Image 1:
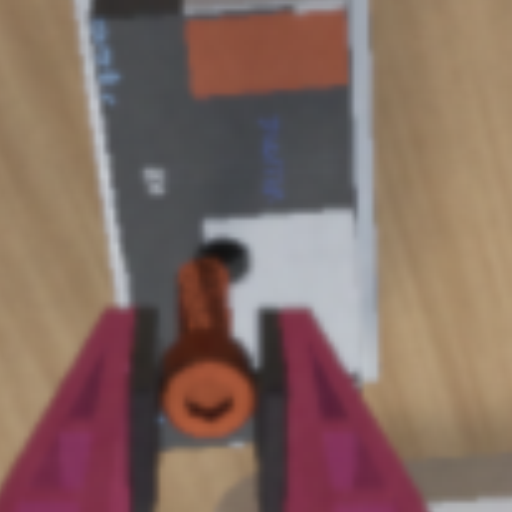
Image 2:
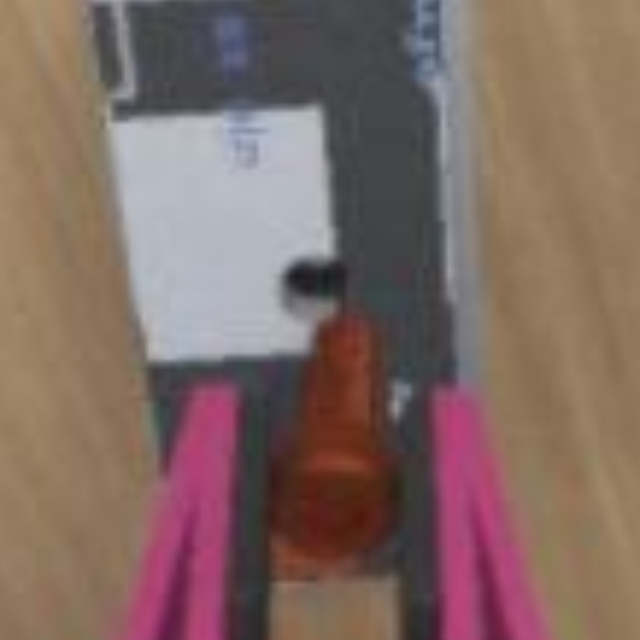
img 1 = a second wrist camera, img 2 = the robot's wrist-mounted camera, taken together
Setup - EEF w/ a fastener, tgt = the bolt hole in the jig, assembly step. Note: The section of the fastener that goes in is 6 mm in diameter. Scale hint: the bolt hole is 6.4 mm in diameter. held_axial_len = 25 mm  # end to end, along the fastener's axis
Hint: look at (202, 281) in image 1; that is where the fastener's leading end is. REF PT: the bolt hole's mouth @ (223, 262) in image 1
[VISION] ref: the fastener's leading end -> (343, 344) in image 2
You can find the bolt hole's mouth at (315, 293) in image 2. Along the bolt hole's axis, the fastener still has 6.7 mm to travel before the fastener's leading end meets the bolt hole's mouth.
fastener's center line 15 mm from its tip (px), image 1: (206, 349)
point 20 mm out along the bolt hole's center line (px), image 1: (224, 360)
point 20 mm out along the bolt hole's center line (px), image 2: (312, 404)
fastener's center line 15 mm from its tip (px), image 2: (337, 442)
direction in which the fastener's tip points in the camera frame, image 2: [0.00, -0.62, 0.79]
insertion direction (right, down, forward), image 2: [-0.03, -0.57, 0.82]
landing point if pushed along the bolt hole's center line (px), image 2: (343, 309)
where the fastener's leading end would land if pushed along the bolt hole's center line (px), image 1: (202, 251)
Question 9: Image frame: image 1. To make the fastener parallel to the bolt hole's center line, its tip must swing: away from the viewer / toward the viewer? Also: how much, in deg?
3° toward
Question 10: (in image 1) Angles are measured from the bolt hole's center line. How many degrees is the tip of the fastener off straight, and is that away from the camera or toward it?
3°, away from the camera
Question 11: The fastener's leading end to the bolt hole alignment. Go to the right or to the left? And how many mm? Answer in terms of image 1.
2 mm right
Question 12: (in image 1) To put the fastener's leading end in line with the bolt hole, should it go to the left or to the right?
right
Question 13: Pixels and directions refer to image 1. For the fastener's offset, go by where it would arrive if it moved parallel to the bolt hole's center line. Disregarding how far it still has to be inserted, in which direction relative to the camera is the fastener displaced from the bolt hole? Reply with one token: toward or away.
toward
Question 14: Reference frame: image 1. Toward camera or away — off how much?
2 mm toward the camera.
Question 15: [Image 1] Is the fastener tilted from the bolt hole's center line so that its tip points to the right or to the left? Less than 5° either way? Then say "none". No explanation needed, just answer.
none
